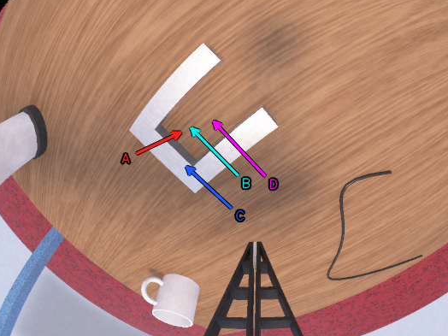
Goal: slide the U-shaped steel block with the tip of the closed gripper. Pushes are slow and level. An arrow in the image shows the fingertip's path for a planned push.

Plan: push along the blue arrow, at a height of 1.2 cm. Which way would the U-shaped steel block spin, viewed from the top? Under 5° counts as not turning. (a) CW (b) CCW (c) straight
a
